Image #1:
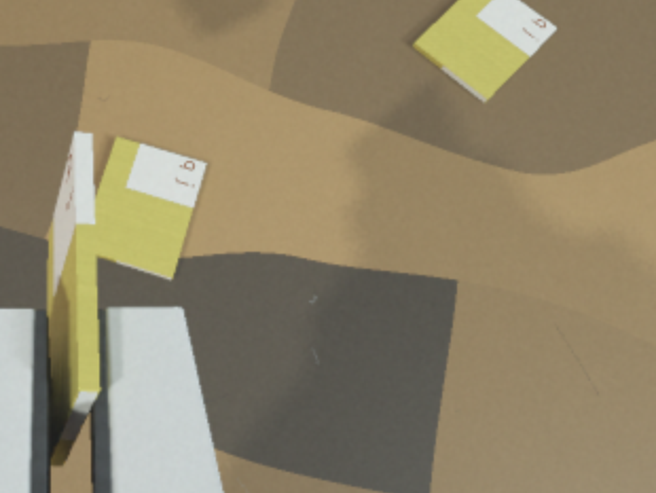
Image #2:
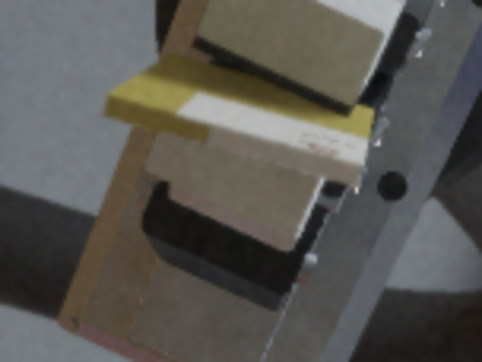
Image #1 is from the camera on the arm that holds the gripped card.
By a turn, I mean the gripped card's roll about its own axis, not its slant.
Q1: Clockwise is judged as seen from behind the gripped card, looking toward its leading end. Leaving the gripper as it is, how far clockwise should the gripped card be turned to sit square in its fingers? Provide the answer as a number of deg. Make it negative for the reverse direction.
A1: -9

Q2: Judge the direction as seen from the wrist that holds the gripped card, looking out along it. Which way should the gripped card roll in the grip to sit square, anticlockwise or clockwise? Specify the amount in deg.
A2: 9° anticlockwise

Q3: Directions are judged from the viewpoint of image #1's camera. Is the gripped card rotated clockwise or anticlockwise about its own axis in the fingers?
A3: clockwise

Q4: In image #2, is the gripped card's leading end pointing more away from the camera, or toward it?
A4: toward
